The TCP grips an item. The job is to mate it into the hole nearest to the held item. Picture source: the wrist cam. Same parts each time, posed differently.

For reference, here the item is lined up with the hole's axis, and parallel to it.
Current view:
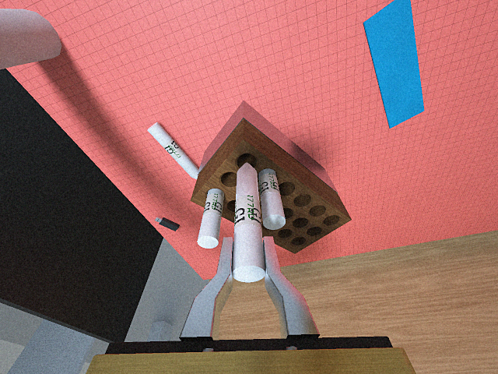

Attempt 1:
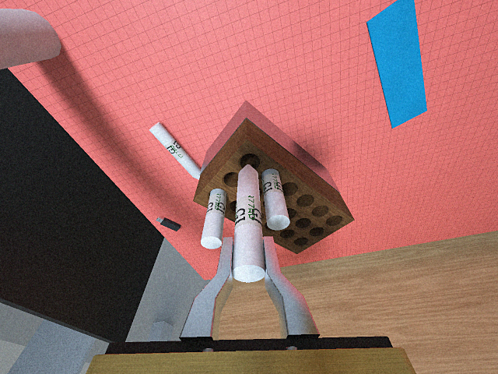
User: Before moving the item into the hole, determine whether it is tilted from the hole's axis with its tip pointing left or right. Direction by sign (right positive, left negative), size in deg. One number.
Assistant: 1
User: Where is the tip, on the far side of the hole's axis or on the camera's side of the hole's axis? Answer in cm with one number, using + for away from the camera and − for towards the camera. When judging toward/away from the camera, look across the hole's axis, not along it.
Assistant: 0.26

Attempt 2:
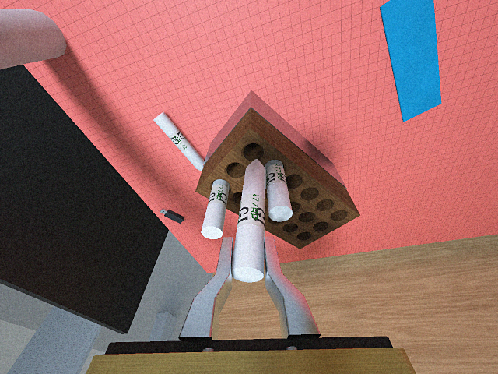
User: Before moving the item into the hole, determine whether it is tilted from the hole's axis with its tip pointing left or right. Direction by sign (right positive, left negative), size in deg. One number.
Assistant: 3
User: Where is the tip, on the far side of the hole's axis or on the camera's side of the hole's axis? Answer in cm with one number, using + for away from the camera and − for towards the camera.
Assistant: 0.65

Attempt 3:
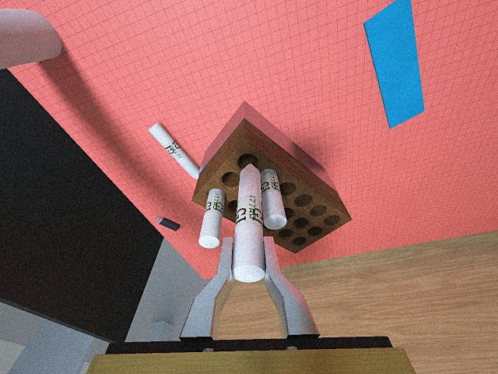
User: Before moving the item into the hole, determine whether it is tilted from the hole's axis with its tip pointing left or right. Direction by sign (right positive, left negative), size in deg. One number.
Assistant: 2
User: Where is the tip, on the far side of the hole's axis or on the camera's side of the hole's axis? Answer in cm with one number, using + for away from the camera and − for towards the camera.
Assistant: 0.06

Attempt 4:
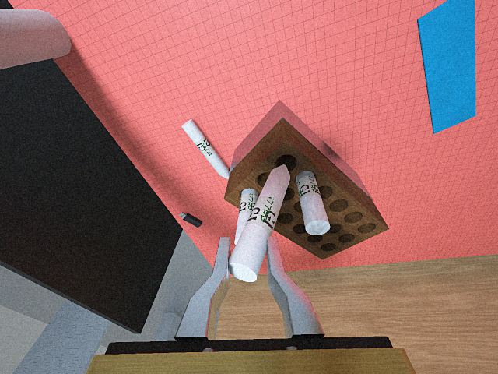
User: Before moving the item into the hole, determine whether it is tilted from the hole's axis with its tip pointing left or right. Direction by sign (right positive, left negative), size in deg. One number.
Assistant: 16
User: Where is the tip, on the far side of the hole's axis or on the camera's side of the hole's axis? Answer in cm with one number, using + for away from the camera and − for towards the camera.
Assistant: 0.03

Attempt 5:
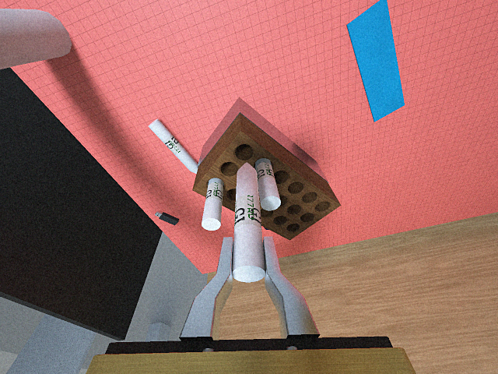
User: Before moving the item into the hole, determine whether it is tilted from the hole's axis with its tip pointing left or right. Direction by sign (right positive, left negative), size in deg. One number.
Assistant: 2
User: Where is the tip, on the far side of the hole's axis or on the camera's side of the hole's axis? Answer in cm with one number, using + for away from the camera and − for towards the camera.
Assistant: -0.22

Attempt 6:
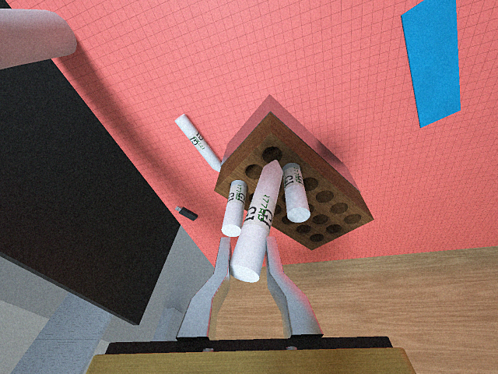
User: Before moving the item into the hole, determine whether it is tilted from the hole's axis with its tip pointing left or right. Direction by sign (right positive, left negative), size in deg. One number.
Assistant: 11
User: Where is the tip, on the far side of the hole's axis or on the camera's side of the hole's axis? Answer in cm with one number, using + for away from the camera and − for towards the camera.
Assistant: -0.10

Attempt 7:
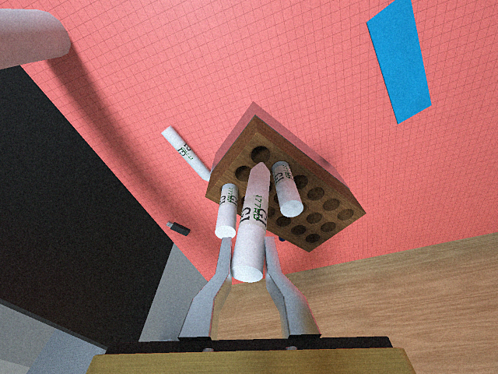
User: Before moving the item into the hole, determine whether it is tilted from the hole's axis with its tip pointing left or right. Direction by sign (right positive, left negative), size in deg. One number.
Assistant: 9
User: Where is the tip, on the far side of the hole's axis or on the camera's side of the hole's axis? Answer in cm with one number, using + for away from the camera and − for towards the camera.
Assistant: 0.29
